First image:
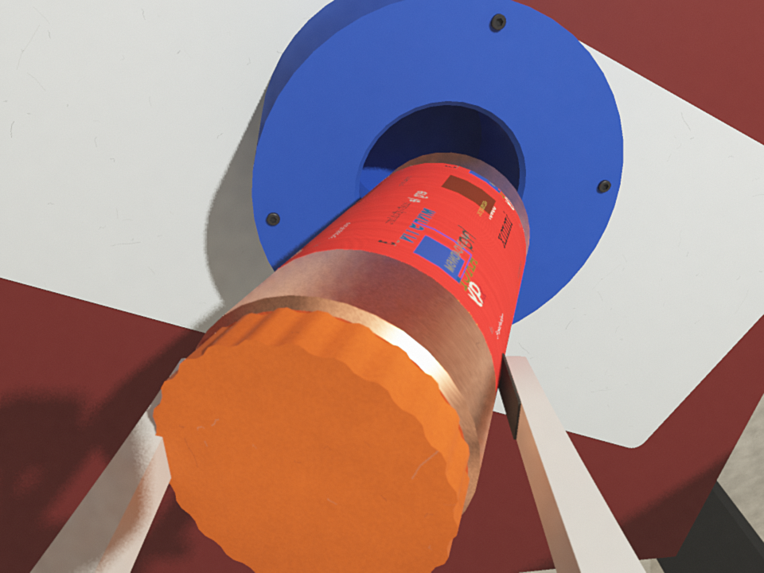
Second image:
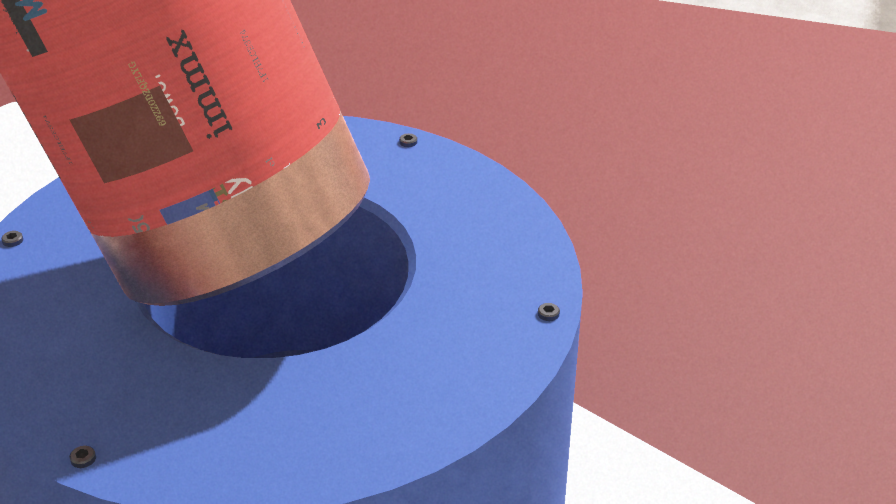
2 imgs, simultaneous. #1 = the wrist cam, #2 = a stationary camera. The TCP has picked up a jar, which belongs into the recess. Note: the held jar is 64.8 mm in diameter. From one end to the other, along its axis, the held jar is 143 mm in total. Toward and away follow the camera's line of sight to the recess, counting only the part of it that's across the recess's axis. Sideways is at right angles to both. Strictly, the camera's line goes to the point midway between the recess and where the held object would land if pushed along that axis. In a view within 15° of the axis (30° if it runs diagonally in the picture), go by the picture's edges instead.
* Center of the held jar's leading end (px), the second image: (250, 236)
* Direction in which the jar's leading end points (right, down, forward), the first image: [0.29, -0.41, 0.86]
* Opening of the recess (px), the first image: (441, 189)

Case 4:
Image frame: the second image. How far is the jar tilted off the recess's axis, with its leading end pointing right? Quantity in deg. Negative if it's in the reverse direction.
19

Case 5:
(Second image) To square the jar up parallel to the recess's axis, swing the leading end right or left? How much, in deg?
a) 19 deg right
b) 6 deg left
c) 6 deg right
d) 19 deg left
d
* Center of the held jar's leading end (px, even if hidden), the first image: (447, 232)
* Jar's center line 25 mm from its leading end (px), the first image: (433, 254)
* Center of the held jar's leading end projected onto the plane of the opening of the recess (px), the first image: (438, 214)

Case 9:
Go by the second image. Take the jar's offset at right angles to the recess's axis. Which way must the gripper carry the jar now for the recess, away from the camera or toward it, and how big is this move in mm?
Away from the camera, 10 mm.

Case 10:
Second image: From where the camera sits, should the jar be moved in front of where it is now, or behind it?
behind
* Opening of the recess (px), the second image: (275, 263)
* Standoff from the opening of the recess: 17 mm
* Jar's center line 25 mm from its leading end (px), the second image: (204, 145)
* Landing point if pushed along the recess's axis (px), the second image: (256, 289)
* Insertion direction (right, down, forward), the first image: [-0.14, -0.53, 0.83]

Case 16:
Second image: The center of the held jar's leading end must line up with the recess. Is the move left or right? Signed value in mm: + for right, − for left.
5

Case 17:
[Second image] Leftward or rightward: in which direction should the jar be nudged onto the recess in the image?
Rightward
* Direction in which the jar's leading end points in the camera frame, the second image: [0.37, 0.85, 0.37]
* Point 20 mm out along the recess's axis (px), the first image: (452, 210)
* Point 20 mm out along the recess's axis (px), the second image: (268, 199)

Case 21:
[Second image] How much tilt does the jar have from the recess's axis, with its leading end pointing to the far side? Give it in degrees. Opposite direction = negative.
-17

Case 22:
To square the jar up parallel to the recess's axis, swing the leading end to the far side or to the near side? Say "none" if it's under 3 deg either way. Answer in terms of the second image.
Far side

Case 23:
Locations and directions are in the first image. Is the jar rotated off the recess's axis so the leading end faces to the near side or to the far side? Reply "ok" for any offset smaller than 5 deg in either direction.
Far side

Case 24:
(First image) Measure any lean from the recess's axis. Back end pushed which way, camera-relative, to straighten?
Away from the camera.
